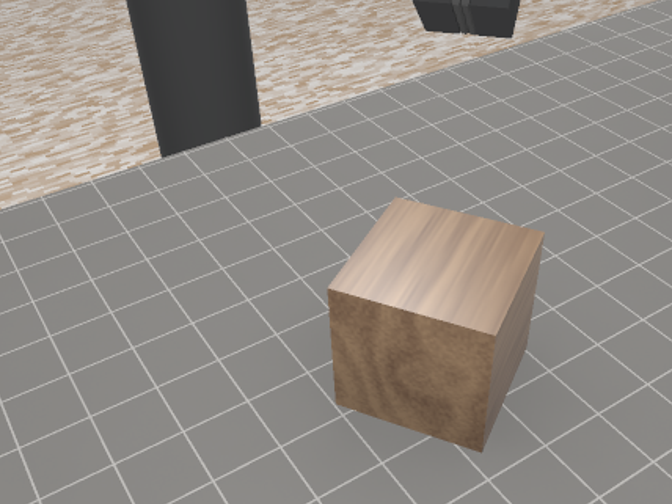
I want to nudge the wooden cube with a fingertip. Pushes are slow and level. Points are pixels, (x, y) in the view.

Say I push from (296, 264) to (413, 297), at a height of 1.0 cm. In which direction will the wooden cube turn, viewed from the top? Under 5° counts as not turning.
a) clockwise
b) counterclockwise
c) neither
a
